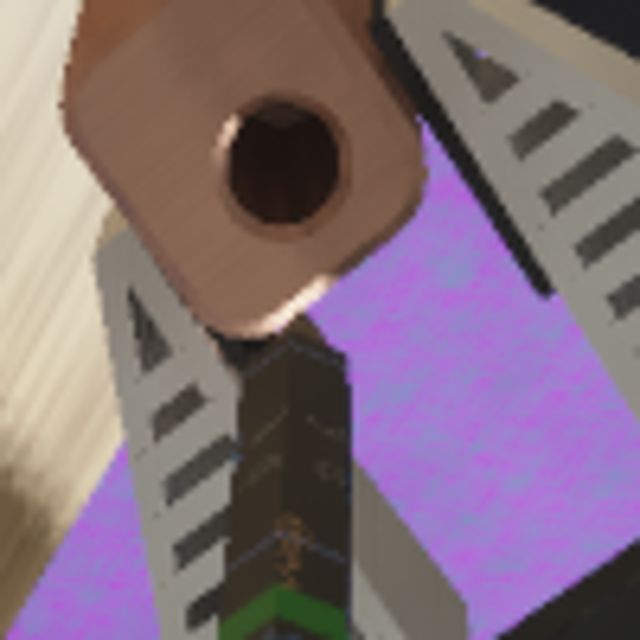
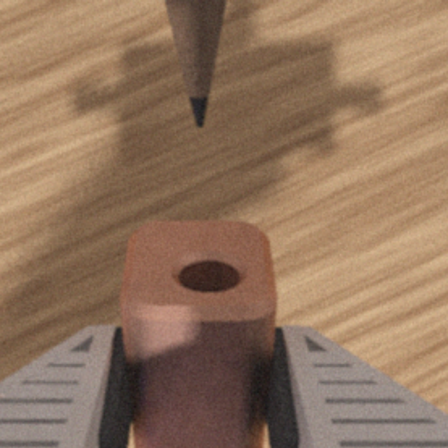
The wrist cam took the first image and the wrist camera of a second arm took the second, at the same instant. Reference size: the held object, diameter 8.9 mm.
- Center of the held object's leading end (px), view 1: [301, 314]
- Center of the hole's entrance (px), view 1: [283, 168]
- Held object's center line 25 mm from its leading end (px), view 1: [295, 439]
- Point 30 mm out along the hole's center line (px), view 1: [282, 281]
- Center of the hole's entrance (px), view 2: [209, 270]
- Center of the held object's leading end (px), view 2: [199, 126]
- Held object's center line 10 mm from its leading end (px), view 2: [197, 38]
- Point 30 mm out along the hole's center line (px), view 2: [211, 60]
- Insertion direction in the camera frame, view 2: [0.00, 0.74, 0.68]
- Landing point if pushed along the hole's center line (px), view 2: [199, 287]
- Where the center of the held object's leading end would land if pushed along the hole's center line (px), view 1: [300, 223]
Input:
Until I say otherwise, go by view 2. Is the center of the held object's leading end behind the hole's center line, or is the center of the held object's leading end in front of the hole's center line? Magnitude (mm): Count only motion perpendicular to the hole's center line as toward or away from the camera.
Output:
4.4 mm in front
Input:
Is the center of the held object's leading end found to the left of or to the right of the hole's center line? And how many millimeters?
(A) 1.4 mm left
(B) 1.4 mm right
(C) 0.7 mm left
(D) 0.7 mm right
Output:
A
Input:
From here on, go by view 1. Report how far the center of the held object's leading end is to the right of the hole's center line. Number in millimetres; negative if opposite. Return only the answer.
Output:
+1.4
